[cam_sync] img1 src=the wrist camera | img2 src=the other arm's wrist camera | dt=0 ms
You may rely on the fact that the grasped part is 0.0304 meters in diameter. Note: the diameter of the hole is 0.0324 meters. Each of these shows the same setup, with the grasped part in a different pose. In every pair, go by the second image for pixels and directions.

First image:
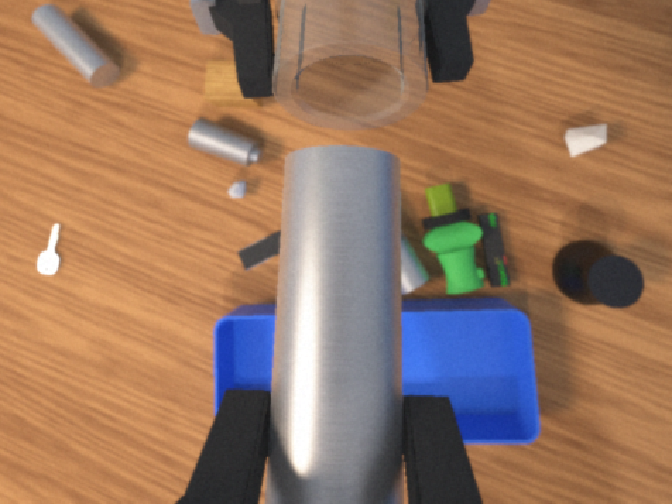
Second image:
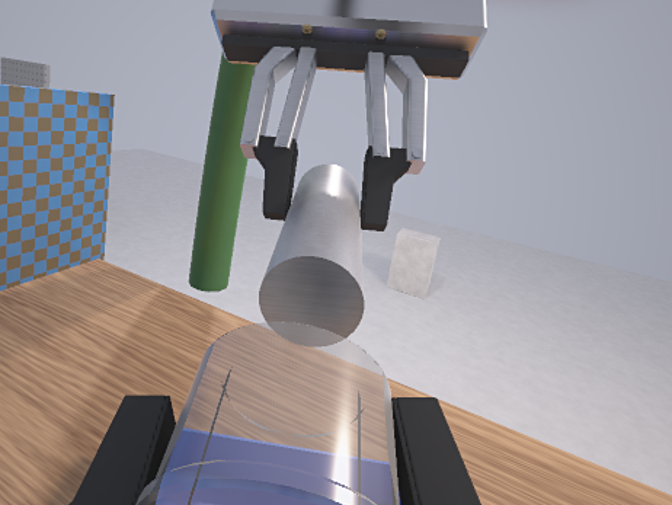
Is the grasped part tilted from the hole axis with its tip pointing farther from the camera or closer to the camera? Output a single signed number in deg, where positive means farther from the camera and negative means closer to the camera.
-10
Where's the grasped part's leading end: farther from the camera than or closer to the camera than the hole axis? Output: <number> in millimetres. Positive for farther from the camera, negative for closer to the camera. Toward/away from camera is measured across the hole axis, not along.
-4.8
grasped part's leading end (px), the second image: (310, 303)
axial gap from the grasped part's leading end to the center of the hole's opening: 24.5 mm

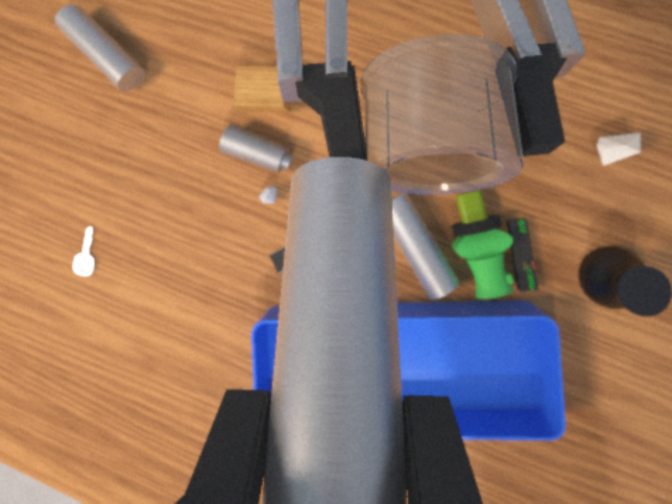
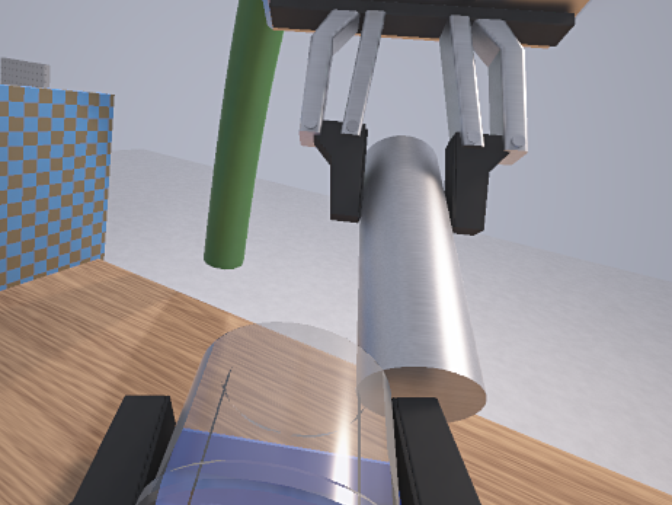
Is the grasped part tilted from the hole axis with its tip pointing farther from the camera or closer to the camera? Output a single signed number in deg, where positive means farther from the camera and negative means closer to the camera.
11
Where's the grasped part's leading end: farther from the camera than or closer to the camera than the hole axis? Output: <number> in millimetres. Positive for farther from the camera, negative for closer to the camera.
3.6
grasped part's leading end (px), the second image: (419, 397)
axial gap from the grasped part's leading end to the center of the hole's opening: 3.2 mm

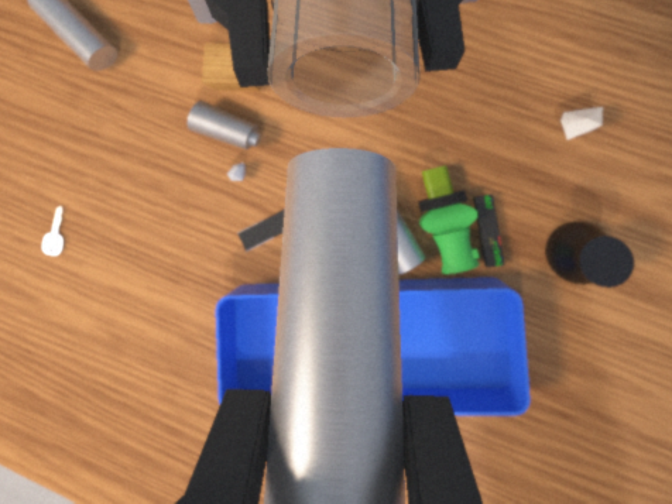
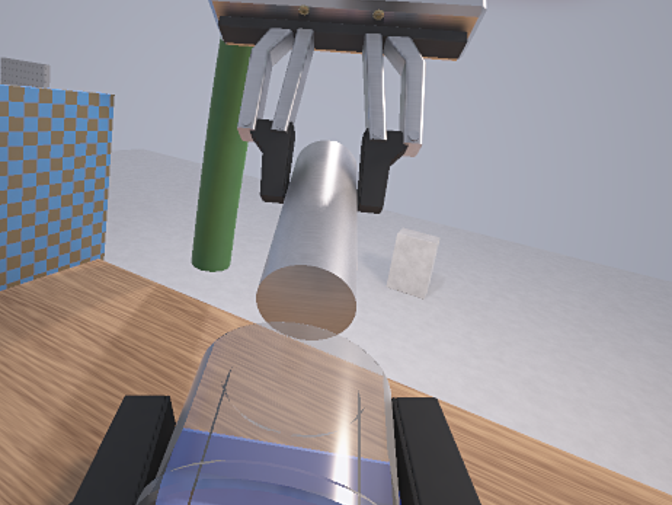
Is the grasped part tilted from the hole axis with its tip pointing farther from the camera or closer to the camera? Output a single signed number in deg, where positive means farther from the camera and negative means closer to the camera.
0
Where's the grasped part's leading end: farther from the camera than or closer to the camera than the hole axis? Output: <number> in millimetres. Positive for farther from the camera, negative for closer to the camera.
0.0
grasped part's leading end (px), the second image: (305, 304)
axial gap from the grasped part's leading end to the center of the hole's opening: 28.4 mm

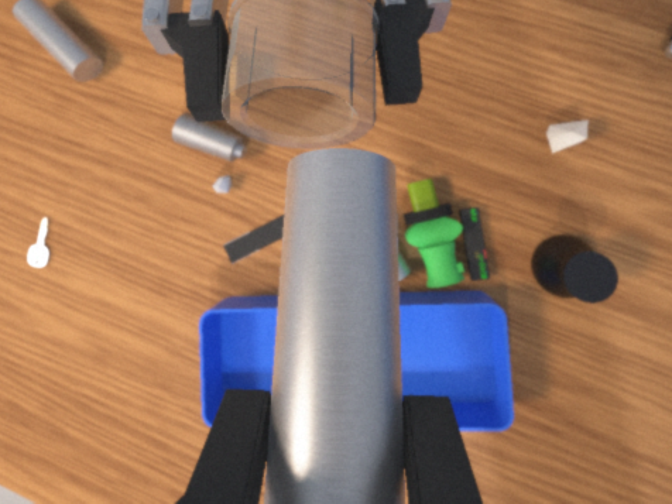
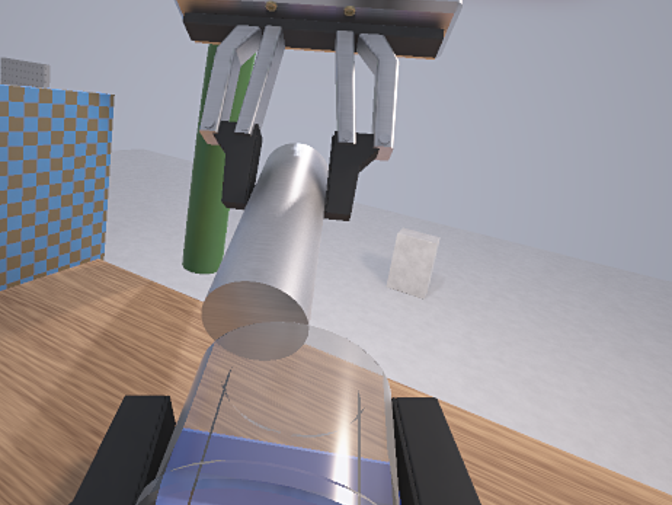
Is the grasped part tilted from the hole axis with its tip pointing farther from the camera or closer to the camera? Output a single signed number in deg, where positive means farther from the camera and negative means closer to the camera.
0
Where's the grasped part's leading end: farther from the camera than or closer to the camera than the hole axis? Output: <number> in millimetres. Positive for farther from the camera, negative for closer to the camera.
-0.5
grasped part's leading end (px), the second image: (254, 323)
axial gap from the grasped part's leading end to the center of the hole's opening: 16.9 mm
